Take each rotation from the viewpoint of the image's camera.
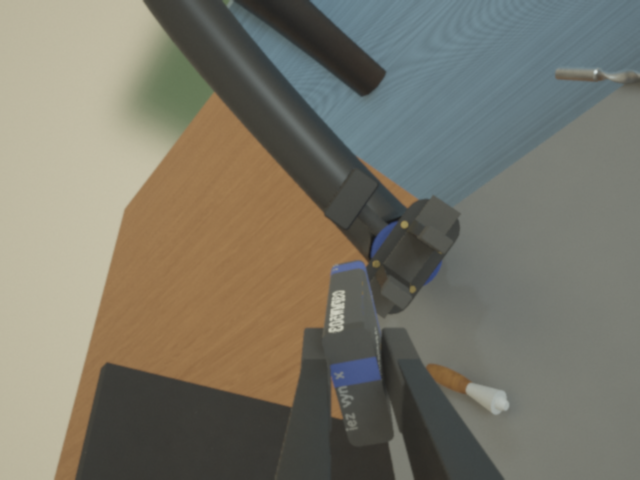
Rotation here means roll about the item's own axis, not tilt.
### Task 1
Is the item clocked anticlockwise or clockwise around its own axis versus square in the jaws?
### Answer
anticlockwise
